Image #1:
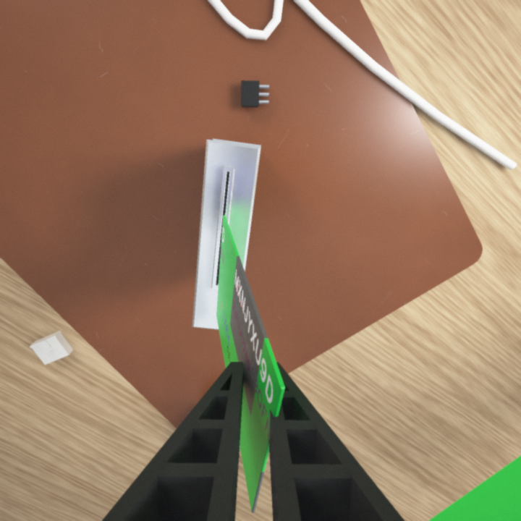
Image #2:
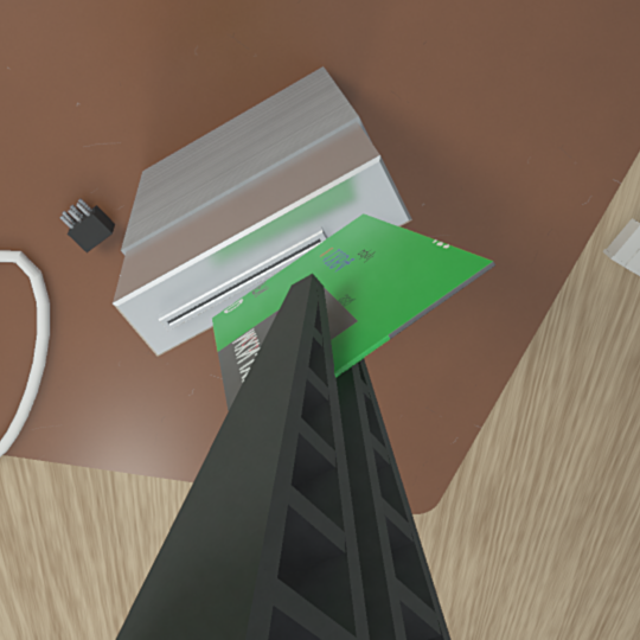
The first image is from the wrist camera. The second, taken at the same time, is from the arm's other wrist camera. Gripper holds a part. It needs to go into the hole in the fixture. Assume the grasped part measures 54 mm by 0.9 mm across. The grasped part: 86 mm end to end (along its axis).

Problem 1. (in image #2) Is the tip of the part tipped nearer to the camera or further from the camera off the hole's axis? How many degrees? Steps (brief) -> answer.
Tip at [288, 266]
50 mm back along its center line: [323, 305]
If it were straight, that would be at [309, 366]
The difference has a component of 52.4 px nearer to the camera
At about 3.69 px/mm, that's 52.4 / 3.69 = 14.2 mm
Its tail end leans asin(14.2 / 50) = 16° that way, so its tip points further from the camera
So: 16° further
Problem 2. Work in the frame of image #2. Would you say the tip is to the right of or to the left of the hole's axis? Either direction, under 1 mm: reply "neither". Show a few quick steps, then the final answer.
Tip at [288, 266], hole at [243, 282]
Gap along the axis ≈ 7.6 mm
Pushed straight in, it lands at [286, 255]
Its miss has a component of 46.4 px to the right
Scale that way ≈ 3.29 px/mm
Offset = 46.4 / 3.29 = 14.1 mm
So: Right
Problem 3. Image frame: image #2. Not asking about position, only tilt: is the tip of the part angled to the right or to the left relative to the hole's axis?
Left
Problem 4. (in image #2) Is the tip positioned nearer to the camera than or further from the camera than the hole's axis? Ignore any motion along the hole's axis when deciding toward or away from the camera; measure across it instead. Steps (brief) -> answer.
Image #2: tip at [288, 266], hole at [243, 282]
Image #1: tip at [220, 269], hole at [222, 232]
Let g be the gap along the axis, d the offset away from image #2's camera, and s the offset to the right in image #2
s ≈ 14.1 mm
In image #2 it looks -3.7 mm out along the axis: 0.48 g + 0.88 d - 0.06 s = -3.7
In image #1 it looks 4.4 mm across the axis (right is positive): -0.98 d - 0.2 s = 4.4
Solving: g = 7.6 mm, d = -7.4 mm
So: Nearer
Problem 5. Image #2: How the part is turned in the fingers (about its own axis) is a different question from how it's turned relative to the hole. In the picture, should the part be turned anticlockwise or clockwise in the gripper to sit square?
anticlockwise
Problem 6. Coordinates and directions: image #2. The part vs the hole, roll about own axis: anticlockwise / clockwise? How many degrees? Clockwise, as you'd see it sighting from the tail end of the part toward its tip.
2° anticlockwise
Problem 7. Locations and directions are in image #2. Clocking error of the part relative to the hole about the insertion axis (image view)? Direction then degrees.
CCW 2 deg
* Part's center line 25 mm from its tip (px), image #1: [228, 303]
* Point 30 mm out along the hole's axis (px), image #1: [216, 250]
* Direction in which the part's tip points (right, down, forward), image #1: [-0.21, -0.53, 0.82]
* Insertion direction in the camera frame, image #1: [-0.01, -0.33, 0.94]
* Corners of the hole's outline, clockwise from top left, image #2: [170, 320], [316, 240], [318, 243], [172, 323]
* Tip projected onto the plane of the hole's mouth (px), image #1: [221, 264]
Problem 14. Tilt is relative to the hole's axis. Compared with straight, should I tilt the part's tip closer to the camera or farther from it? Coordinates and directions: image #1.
Farther from the camera.
